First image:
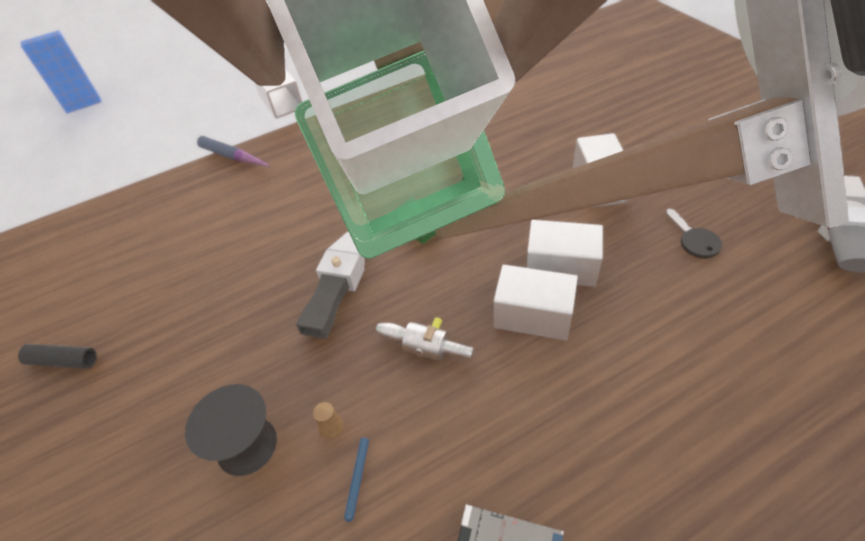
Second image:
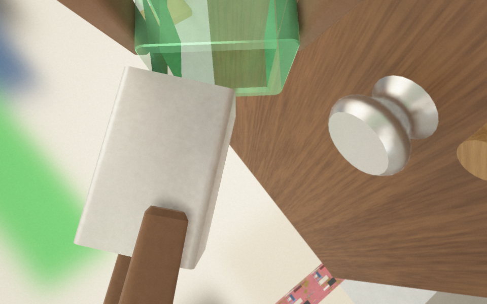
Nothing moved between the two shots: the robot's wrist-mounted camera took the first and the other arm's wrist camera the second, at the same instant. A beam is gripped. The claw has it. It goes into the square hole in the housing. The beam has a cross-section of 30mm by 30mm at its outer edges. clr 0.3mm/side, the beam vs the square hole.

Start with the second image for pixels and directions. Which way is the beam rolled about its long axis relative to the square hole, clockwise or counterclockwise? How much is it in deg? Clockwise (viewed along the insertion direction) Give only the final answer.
1° clockwise
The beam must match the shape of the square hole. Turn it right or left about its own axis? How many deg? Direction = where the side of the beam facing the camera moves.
1° left
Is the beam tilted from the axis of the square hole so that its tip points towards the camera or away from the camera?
Towards
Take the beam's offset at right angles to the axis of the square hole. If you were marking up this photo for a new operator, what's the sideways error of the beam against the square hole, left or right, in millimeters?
Left, 10.7 mm
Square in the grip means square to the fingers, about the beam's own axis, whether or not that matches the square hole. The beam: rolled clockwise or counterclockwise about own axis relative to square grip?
Counterclockwise
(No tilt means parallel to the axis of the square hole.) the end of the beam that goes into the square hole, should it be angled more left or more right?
left
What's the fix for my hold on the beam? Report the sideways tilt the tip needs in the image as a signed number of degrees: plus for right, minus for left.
-15°
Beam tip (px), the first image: (392, 112)
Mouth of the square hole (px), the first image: (405, 154)
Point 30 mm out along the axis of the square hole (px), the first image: (424, 163)
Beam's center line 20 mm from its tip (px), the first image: (391, 85)
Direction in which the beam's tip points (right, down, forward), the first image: [-0.06, -0.01, 1.00]
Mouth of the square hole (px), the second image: (222, 76)
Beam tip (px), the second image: (187, 95)
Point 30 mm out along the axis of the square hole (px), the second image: (225, 172)
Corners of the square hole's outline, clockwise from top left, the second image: (159, 55), (277, 51), (267, 90), (181, 94)
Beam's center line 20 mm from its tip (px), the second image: (171, 158)
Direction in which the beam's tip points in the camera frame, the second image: [0.21, -0.97, 0.14]
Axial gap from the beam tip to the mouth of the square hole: 5.9 mm
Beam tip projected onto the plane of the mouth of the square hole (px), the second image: (187, 77)
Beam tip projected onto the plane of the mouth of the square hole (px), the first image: (389, 112)
